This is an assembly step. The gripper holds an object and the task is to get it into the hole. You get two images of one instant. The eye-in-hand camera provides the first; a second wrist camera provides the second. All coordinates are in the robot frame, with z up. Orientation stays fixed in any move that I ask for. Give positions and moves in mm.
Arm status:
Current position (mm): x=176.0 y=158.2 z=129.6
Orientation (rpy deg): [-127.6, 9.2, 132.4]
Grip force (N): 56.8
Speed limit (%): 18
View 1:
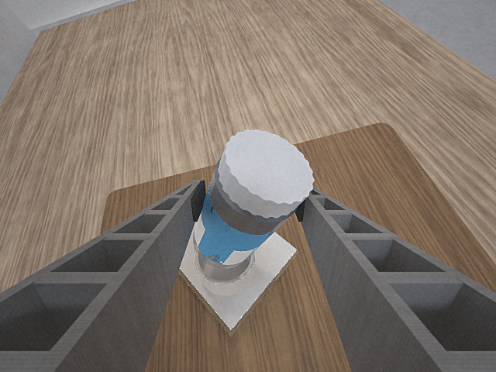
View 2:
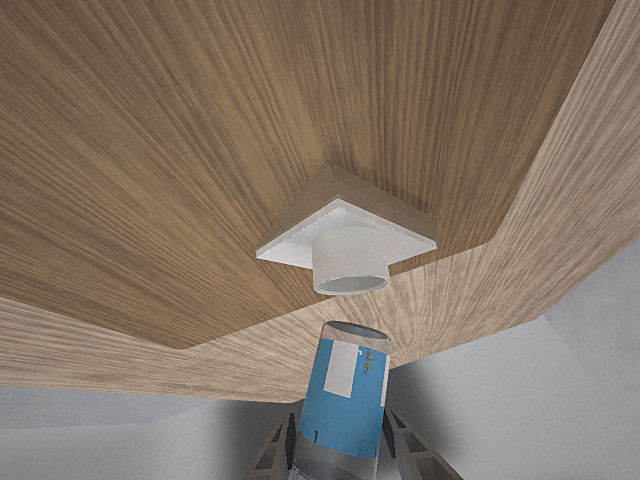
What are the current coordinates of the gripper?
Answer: x=176.0 y=158.2 z=129.6

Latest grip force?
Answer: 56.8 N
